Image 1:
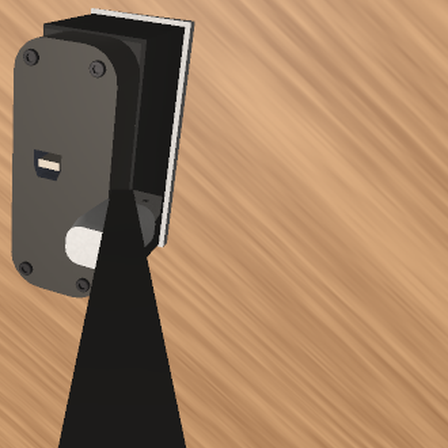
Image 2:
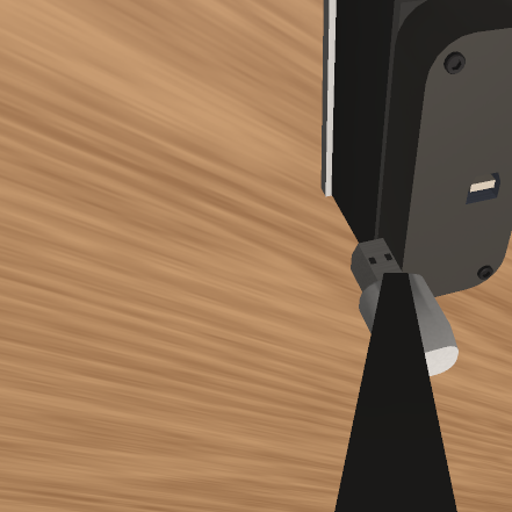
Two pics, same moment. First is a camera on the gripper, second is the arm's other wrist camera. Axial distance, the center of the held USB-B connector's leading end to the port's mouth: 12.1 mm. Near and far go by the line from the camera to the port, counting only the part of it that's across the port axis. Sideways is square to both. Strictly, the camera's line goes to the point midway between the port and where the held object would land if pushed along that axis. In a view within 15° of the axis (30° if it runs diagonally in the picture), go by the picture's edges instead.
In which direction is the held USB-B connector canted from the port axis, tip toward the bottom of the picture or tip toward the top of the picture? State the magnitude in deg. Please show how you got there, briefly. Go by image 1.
Tip at [145, 206]
30 mm back along its center line: [93, 247]
If it were straight, that would be at [93, 254]
The difference has a component of 5.4 px toward the top of the picture
At about 4.8 px/mm, that's 5.4 / 4.8 = 1.1 mm
Its back end leans asin(1.1 / 30) = 2° that way, so its tip points toward the bottom of the picture
Answer: down, 2°
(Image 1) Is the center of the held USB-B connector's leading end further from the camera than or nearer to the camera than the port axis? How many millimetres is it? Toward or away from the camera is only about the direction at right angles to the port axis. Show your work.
Image 1: tip at [145, 206], port at [47, 165]
Image 2: tip at [368, 252], port at [484, 188]
Let g be the gap along the axis, d the offset away from image 1's camera, and s the offset downward in image 1
s ≈ 23.4 mm
In image 1 it looks -15.8 mm out along the axis: 0.56 g + 0.83 d - 0.09 s = -15.8
In image 2 it looks -4.5 mm out along the axis: 0.75 g - 0.07 d - 0.65 s = -4.5
Solving: g = 12.0 mm, d = -24.6 mm
Answer: nearer, 24.6 mm
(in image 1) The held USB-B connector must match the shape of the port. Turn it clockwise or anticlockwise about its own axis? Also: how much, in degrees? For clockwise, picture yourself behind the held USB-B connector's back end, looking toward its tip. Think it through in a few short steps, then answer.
Across its tip, its midline runs from [130, 203] to [160, 210]
Matched to the port, that would run from [130, 203] to [160, 210]
So it's rolled about 0°
Answer: 0°
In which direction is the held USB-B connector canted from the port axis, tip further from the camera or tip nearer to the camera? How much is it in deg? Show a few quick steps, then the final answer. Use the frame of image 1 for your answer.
If it were straight, the held USB-B connector would be seen about 29° from end-on
It's seen about 27° from end-on
Its back end leans 29 - 27 = 2° nearer to the camera, so its tip points further from the camera
Answer: further, 2°
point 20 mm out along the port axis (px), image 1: [8, 187]
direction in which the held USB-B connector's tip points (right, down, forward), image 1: [0.39, -0.33, 0.86]
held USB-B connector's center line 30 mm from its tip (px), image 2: [427, 360]
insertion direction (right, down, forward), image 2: [-0.39, -0.71, 0.58]
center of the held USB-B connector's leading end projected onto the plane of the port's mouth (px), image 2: [348, 216]
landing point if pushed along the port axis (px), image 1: [162, 191]
